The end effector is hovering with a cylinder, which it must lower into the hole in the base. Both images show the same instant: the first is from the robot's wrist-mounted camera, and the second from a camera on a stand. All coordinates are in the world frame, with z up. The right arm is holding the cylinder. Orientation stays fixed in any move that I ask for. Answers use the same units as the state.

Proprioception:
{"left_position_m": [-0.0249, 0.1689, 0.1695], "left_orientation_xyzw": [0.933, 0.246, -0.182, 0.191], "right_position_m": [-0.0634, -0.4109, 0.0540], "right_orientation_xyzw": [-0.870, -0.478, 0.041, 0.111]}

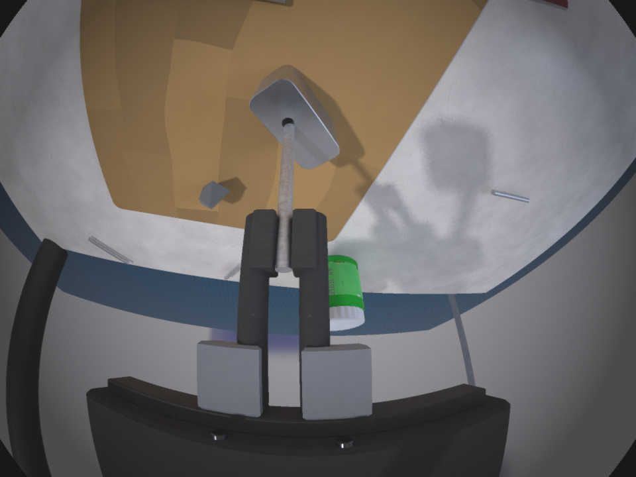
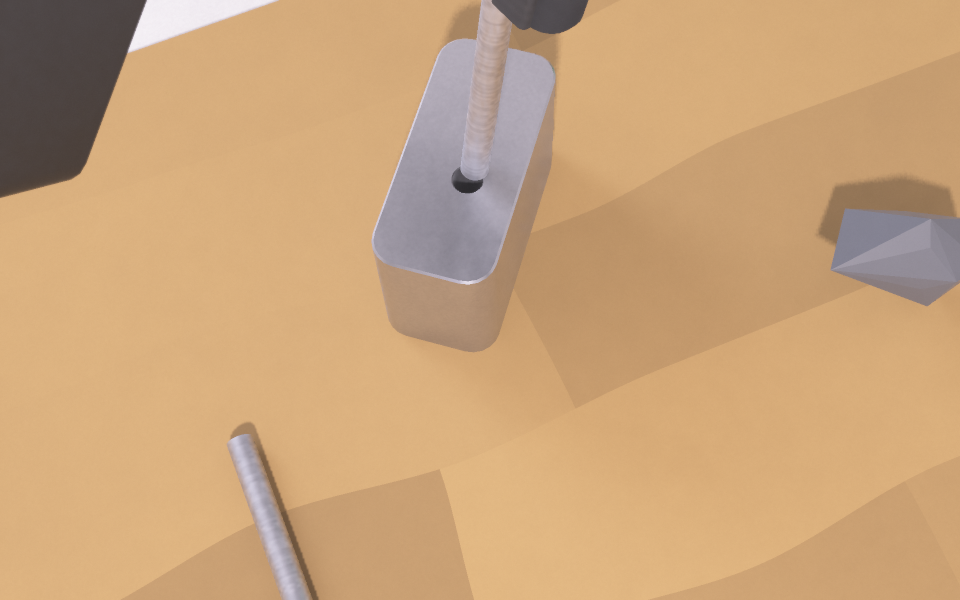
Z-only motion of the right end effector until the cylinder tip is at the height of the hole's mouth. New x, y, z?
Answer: [-0.0634, -0.4109, 0.0535]

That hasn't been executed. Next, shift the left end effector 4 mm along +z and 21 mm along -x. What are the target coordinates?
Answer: [-0.0459, 0.1689, 0.1735]
